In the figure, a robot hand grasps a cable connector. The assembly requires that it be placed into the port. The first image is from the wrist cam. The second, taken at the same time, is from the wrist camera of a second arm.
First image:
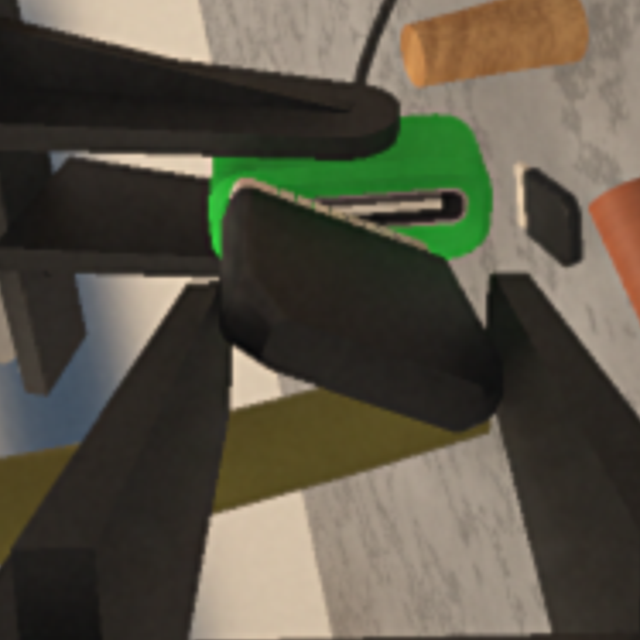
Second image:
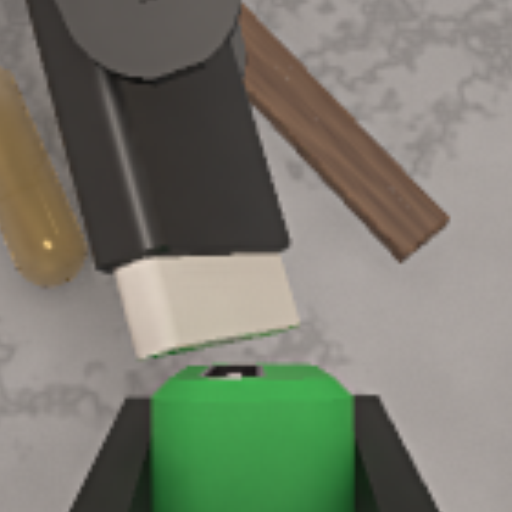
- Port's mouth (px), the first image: (360, 212)
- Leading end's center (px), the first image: (330, 224)
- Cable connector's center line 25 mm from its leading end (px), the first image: (347, 285)
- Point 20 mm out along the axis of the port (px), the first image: (371, 288)
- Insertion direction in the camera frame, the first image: [-0.05, -0.47, 0.88]
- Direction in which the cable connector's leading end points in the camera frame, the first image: [-0.09, -0.21, 0.97]
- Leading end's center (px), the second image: (227, 341)
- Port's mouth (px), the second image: (233, 370)
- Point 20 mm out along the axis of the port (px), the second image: (232, 208)
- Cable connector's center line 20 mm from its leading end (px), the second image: (183, 182)
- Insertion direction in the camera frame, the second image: [0.01, 0.99, -0.13]
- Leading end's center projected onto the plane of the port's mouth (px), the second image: (228, 372)
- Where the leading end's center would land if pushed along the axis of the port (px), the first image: (329, 211)
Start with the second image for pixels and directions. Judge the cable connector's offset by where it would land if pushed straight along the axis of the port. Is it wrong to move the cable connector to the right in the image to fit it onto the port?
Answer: No
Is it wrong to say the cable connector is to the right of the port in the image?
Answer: Yes
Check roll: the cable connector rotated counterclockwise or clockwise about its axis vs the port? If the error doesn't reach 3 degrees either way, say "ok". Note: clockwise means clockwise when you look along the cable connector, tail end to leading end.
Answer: Clockwise
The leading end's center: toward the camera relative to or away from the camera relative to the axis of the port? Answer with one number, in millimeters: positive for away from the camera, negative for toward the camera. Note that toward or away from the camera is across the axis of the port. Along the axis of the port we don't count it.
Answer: -5.3
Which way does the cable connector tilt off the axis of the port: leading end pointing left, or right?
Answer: Right
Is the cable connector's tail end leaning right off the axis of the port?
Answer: No
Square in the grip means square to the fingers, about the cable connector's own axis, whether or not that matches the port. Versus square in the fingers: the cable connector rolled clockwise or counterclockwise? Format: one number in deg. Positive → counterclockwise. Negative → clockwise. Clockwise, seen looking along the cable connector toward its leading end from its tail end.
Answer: -25
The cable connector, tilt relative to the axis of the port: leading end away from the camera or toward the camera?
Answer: Toward
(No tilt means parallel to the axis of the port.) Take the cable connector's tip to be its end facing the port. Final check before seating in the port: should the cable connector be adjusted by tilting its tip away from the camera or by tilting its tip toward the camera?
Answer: It should be adjusted by tilting its tip 4° away from the camera.
